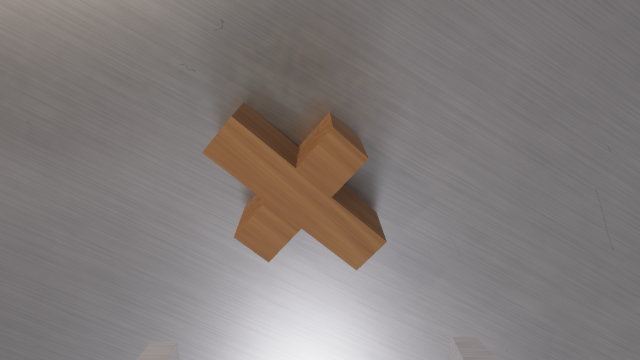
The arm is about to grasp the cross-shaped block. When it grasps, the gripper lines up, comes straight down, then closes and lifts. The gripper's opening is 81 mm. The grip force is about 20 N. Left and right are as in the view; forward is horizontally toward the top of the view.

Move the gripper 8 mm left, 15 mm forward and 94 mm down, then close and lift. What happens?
It's held firmly, and lifts cleanly.
